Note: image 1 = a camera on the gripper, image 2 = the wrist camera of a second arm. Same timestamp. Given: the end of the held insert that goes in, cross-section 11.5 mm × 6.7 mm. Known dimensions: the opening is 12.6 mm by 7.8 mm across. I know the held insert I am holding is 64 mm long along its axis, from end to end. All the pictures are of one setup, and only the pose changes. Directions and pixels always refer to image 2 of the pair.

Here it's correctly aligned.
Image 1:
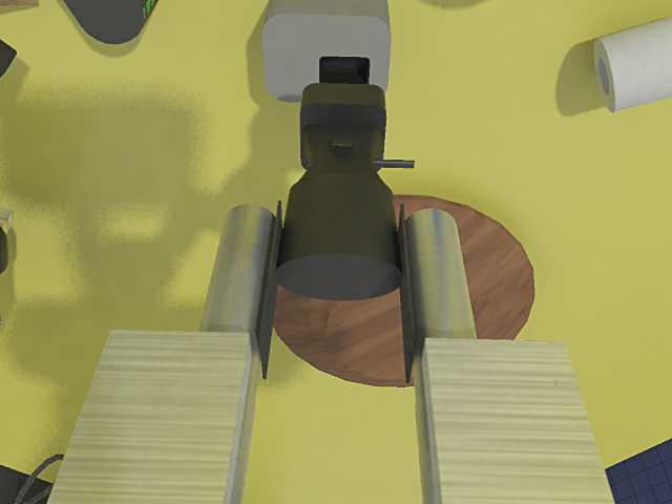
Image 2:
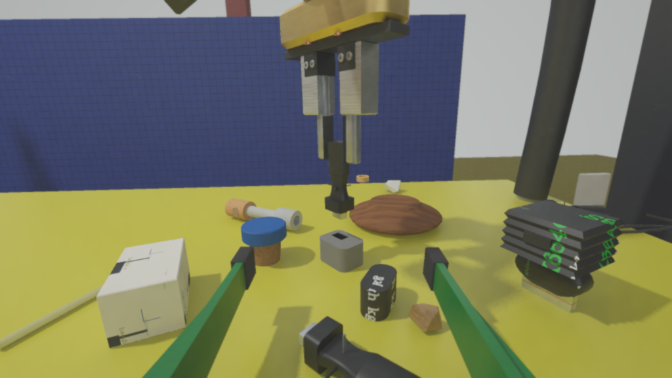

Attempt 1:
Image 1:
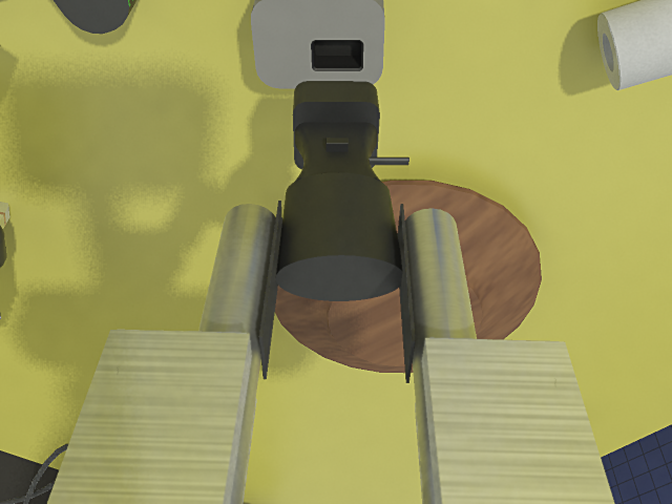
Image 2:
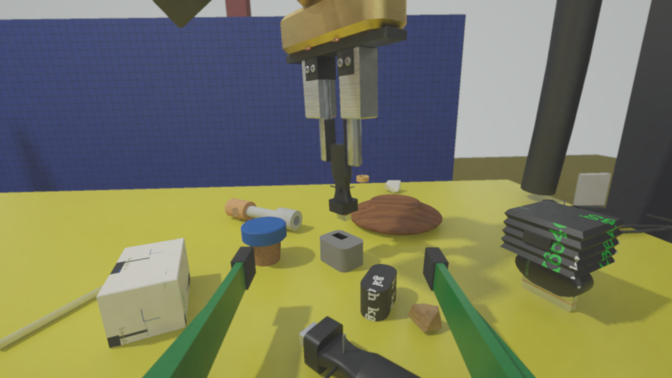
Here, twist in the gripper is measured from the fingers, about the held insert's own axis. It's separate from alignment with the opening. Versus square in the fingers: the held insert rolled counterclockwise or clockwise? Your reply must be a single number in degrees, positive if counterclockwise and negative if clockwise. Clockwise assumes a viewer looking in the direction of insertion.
0
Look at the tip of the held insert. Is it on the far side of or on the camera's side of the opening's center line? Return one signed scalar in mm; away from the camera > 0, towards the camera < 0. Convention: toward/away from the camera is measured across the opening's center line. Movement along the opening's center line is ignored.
2.7
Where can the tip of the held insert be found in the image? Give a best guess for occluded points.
[344, 218]

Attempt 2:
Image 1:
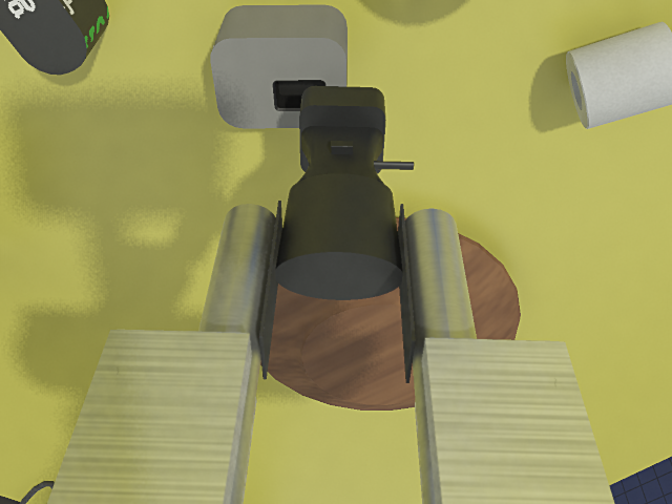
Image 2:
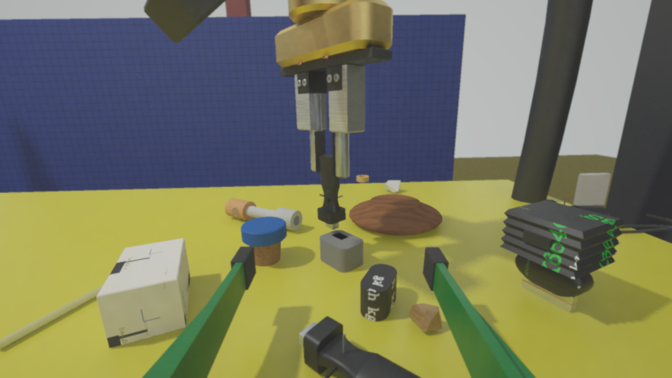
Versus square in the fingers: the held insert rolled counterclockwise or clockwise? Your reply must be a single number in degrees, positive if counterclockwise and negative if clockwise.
0
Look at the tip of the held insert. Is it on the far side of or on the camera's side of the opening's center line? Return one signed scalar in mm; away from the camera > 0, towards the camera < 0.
9.1
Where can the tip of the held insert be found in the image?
[332, 227]

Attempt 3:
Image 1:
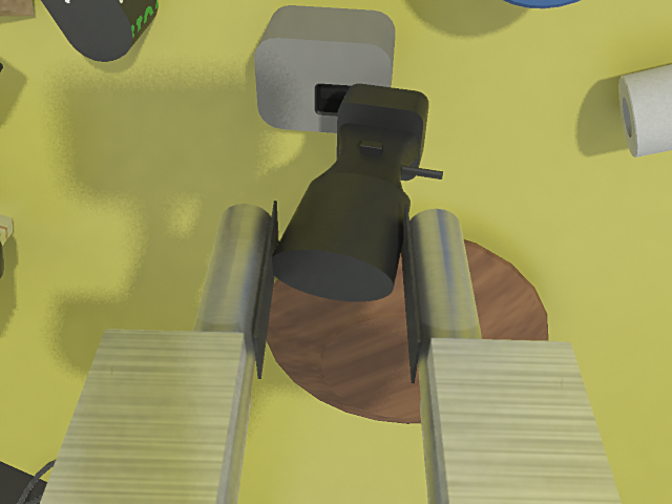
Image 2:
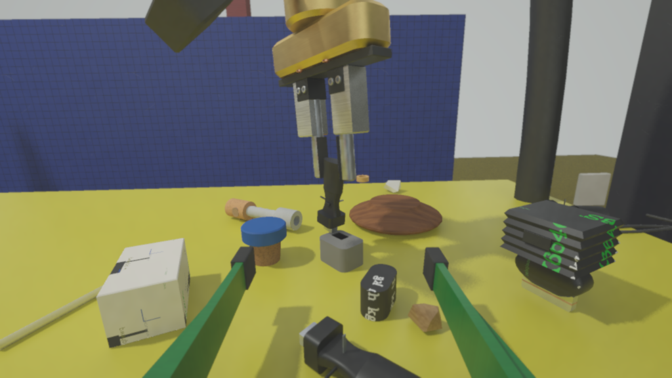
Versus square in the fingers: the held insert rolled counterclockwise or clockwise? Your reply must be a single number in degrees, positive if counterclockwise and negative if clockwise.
0
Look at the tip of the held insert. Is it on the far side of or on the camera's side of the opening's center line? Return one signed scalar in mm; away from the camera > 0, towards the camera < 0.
9.9
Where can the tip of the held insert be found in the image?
[330, 230]

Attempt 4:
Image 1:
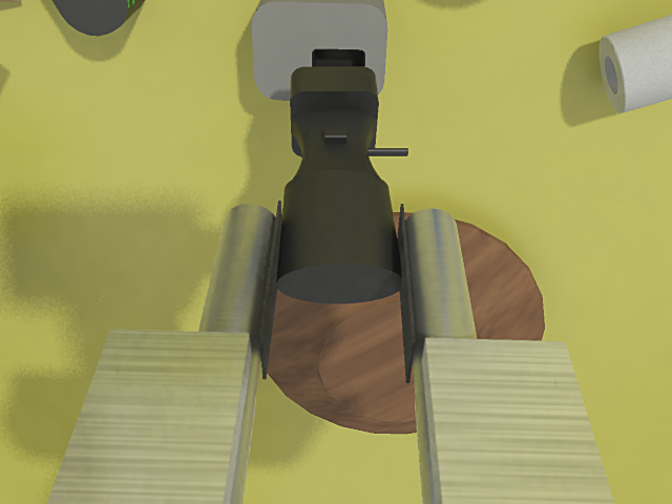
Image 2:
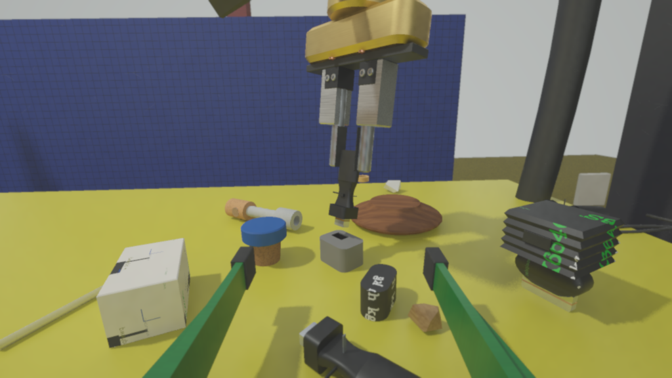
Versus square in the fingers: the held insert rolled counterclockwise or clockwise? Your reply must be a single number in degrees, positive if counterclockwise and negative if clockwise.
0
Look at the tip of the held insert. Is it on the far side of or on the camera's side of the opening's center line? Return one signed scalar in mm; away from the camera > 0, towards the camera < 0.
-0.6
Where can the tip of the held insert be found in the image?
[341, 225]

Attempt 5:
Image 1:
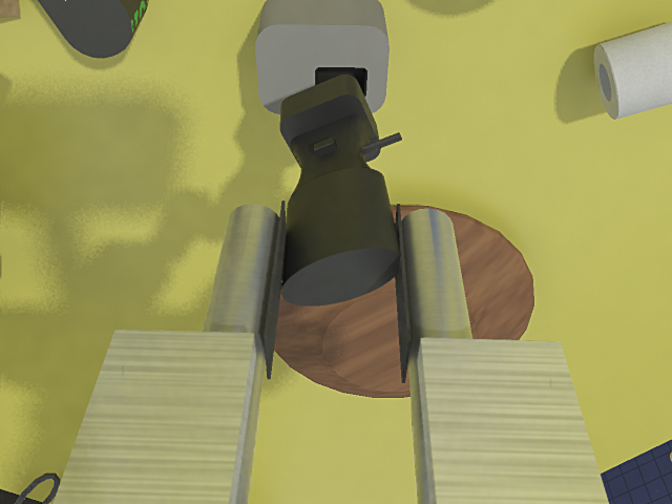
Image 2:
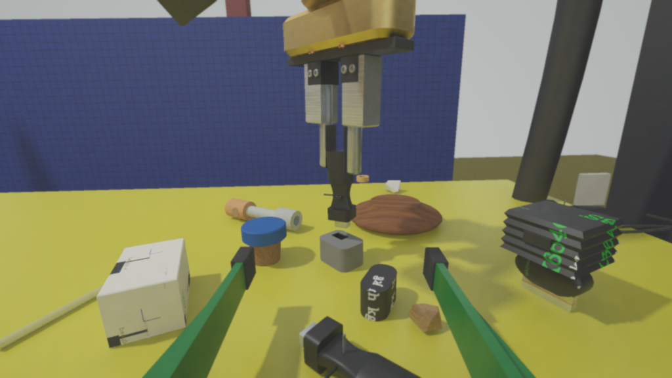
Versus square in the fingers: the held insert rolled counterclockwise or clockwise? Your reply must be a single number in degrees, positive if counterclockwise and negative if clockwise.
24
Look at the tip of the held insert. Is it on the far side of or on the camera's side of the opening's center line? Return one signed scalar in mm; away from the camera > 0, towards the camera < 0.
-2.4
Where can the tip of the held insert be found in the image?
[342, 226]
